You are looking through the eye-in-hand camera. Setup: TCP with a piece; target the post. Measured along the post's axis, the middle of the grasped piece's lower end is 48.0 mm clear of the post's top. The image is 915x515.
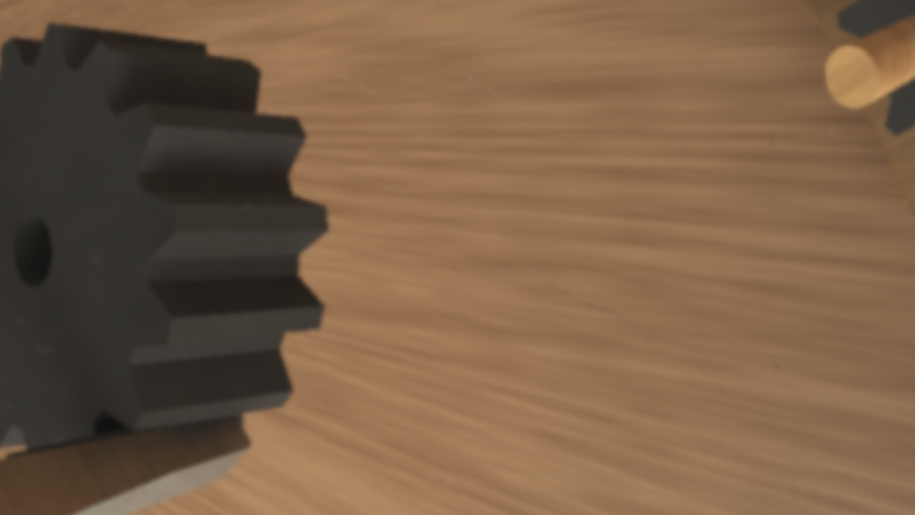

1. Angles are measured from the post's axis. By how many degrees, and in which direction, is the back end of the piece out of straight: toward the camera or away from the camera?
15°, toward the camera
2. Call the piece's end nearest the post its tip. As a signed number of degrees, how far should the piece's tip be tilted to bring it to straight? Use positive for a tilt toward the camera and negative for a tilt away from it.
+15°
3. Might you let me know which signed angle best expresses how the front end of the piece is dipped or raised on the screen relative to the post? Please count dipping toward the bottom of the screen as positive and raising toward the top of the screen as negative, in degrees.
+13°
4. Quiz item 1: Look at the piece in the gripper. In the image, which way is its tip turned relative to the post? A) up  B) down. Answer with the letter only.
B
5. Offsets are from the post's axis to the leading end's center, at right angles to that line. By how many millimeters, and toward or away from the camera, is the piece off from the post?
43.6 mm away from the camera.
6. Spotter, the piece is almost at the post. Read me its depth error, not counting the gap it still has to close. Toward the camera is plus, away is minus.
-43.6 mm
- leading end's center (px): (177, 248)
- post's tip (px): (851, 77)
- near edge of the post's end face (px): (876, 67)
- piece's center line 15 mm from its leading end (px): (40, 250)
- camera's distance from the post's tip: 10.1 cm
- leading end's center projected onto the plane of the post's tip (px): (520, 131)
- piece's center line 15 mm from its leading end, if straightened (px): (31, 295)
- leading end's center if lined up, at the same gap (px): (520, 232)
